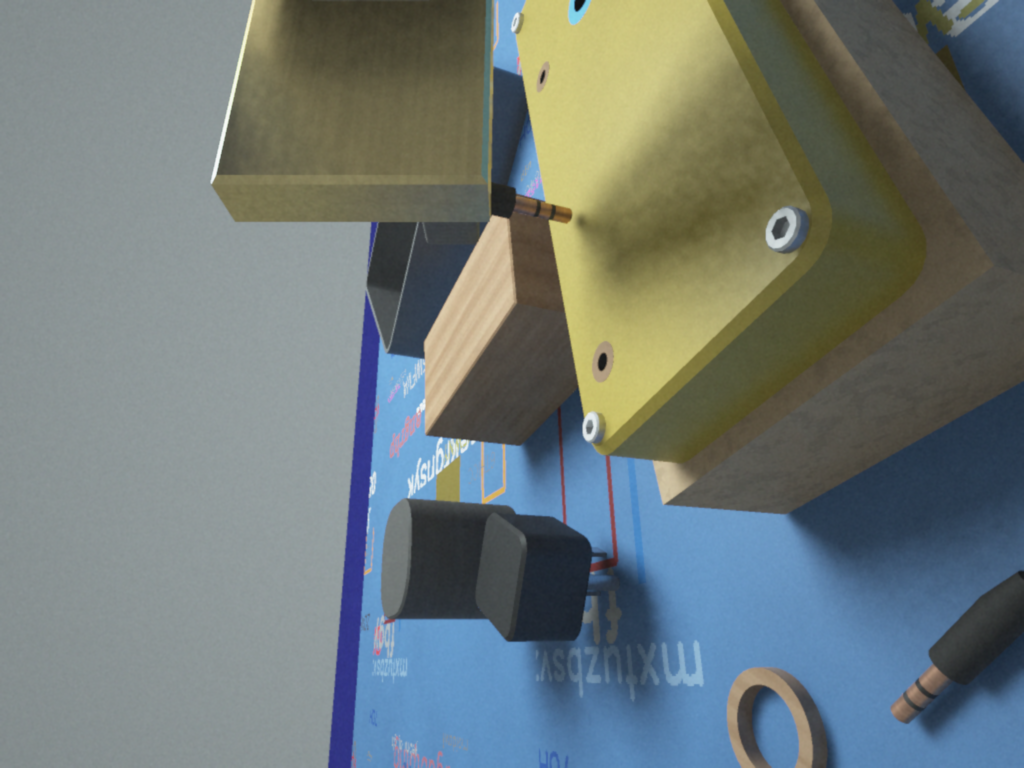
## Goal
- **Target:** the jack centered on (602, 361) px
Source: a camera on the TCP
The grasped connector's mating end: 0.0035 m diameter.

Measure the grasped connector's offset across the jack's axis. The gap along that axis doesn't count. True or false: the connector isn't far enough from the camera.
False
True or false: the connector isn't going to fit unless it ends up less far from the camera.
True
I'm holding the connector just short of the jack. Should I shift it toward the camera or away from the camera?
I should shift it toward the camera.
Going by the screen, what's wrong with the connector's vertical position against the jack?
It's high
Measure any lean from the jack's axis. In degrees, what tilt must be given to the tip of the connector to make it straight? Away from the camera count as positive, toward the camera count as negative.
+4°
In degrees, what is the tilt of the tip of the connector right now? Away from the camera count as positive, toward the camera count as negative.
-4°
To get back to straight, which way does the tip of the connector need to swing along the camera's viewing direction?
Away from the camera
